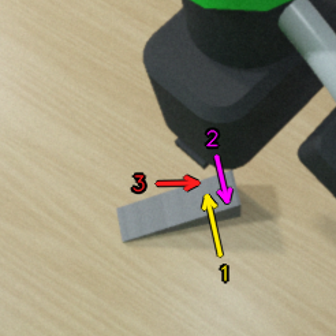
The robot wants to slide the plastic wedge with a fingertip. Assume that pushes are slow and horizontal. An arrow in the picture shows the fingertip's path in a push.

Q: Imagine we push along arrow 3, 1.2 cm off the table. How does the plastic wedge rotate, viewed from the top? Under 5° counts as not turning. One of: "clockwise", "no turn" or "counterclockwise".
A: no turn
